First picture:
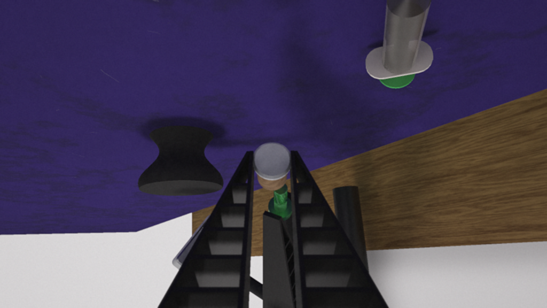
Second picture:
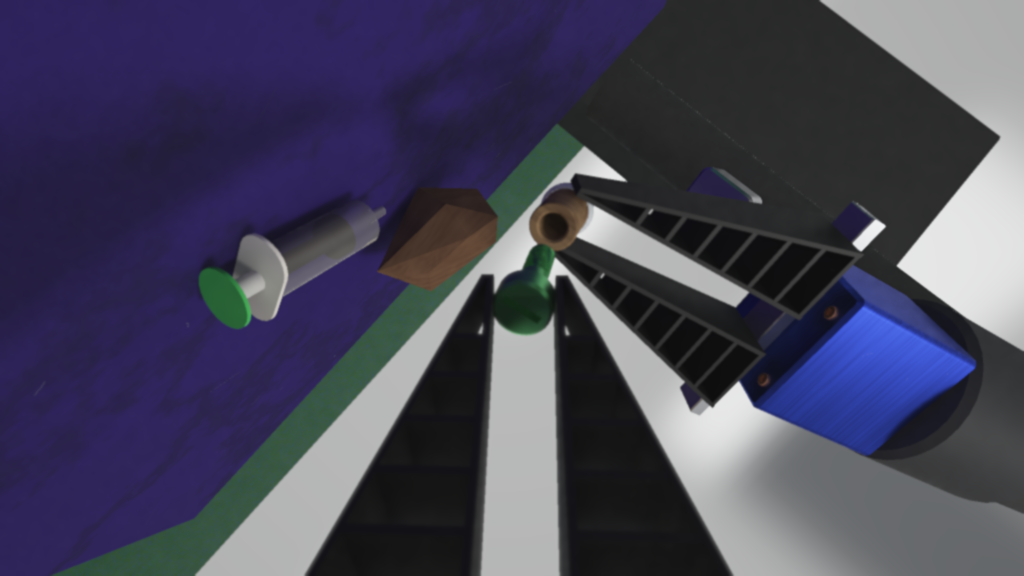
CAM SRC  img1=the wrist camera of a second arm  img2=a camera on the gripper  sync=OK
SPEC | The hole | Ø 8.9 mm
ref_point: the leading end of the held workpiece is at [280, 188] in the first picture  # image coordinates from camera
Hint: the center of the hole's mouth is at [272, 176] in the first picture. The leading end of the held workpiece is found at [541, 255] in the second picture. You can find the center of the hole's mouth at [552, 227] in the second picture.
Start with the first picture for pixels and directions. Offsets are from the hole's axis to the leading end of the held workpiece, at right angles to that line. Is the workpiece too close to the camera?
Yes.

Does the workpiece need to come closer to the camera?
No.

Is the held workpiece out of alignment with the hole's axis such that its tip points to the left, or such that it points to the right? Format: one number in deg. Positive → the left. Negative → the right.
+1

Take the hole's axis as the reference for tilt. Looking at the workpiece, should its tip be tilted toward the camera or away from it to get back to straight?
toward

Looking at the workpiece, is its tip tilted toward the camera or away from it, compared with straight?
away
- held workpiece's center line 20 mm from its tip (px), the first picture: [280, 201]
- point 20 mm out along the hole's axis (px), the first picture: [272, 188]
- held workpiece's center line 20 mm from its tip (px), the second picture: [531, 284]
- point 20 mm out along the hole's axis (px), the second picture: [537, 246]
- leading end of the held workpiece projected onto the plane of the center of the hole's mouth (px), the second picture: [551, 243]
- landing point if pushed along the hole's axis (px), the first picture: [281, 181]
